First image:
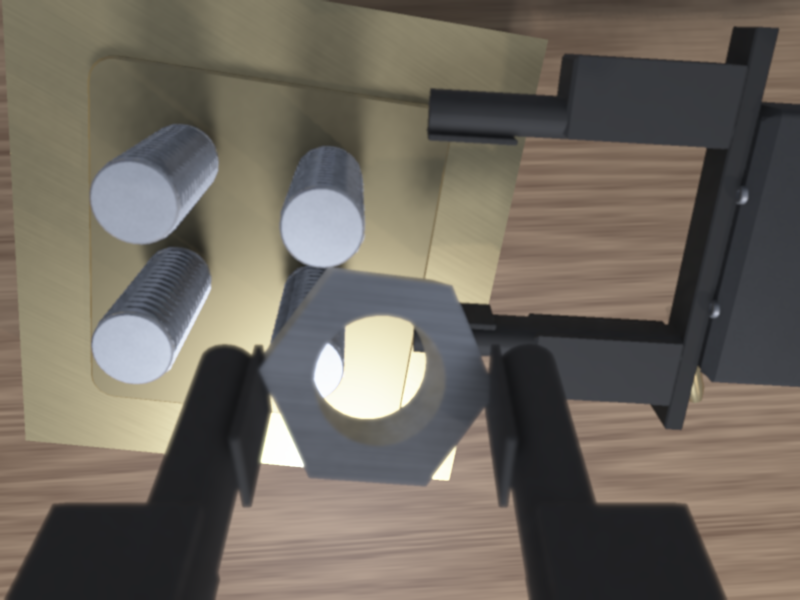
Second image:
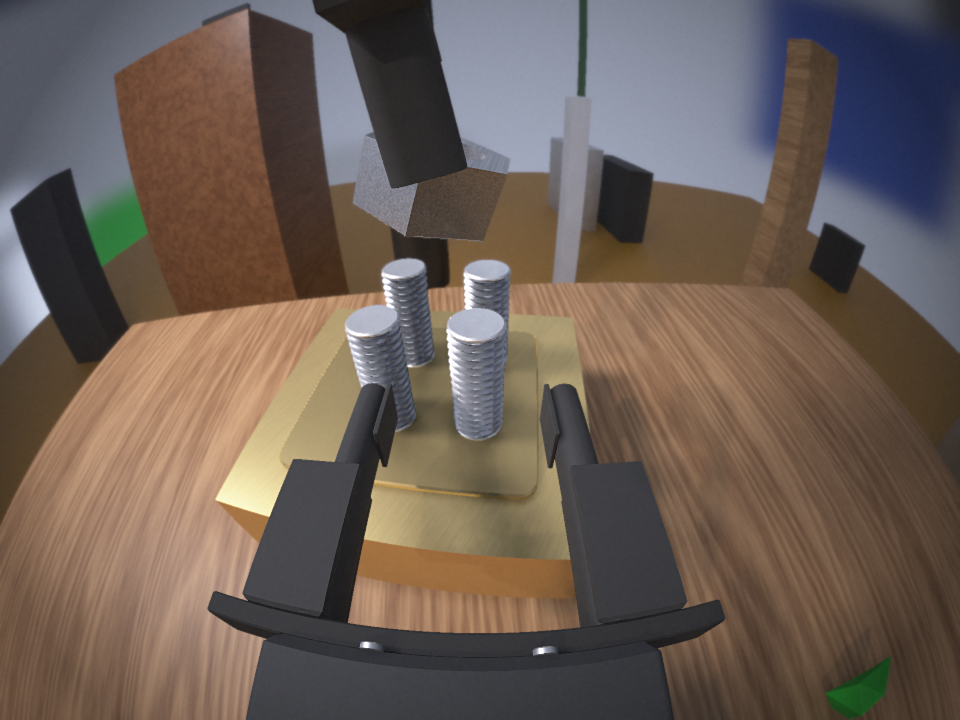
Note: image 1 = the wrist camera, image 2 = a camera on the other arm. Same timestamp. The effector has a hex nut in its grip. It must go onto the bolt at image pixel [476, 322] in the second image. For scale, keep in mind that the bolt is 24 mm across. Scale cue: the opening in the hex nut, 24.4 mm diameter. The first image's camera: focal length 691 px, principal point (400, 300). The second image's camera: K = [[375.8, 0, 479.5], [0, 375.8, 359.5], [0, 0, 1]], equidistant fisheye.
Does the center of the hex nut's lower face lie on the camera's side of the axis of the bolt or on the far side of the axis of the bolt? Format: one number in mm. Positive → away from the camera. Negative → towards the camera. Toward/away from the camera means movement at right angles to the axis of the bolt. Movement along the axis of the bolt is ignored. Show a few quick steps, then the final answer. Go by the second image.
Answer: The second image: leading end at (425, 208), bolt at (476, 322)
The first image: leading end at (369, 362), bolt at (322, 228)
Let g be the gap along the axis, d the offset away from the second image's camera, and s the offset to the right in the second image
s ≈ -15.1 mm
In the second image it looks 34.8 mm out along the axis: 0.83 g + 0.55 d + 0.03 s = 34.8
In the first image it looks 14.0 mm across the axis (right is positive): -0.98 d - 0.21 s = 14.0
Solving: g = 49.8 mm, d = -11.0 mm
Final answer: -11.0
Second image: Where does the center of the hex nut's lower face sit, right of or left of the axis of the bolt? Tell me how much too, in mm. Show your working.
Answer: Leading end at (425, 208), bolt at (476, 322)
Gap along the axis ≈ 49.7 mm
Pushed straight on, it lands at (437, 341)
Its miss has a component of 40.0 px left
Scale that way ≈ 2.64 px/mm
Offset = 40.0 / 2.64 = 15.2 mm
Final answer: 15.2 mm left
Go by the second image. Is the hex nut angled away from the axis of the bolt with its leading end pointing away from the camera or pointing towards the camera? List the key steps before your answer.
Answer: Leading end at (425, 208)
10 mm back along its center line: (433, 178)
If it were straight, that would be at (423, 176)
The difference has a component of 0.6 px towards the camera
At about 0.66 px/mm, that's 0.6 / 0.66 = 0.9 mm
Its rear end leans asin(0.9 / 10) = 5° that way, so its leading end points away from the camera
Final answer: Away
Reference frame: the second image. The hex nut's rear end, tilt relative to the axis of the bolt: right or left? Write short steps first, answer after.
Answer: Leading end at (425, 208)
10 mm back along its center line: (433, 178)
If it were straight, that would be at (423, 176)
The difference has a component of 10.5 px right
At about 3.46 px/mm, that's 10.5 / 3.46 = 3.0 mm
Its rear end leans asin(3.0 / 10) = 17° that way, so its leading end points left
Final answer: Right
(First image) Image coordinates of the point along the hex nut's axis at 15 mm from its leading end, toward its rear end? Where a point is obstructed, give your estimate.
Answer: (377, 375)
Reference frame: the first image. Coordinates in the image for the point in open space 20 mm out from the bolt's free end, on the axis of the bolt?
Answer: (318, 252)
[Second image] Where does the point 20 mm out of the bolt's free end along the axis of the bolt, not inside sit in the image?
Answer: (475, 276)
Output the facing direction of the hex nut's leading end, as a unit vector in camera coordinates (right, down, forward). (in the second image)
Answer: [-0.30, 0.69, 0.66]
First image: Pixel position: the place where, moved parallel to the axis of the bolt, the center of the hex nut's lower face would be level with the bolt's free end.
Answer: (365, 278)
